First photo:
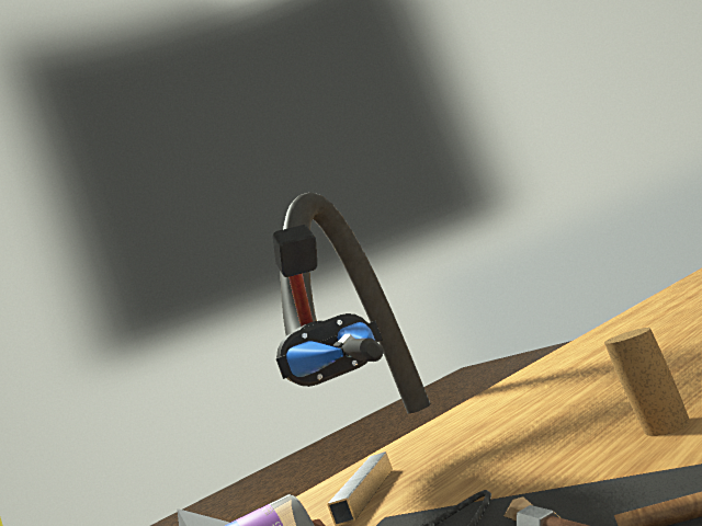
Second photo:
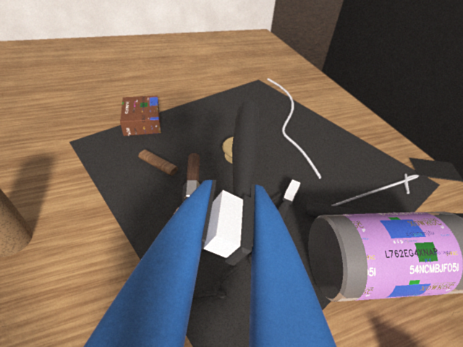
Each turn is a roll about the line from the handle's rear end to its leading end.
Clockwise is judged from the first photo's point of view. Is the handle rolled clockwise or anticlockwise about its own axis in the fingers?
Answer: anticlockwise

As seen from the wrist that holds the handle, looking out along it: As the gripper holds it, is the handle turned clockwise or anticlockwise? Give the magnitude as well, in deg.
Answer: clockwise, 27°

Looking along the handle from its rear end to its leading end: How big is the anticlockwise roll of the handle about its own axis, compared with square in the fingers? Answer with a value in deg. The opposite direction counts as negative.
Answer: -27
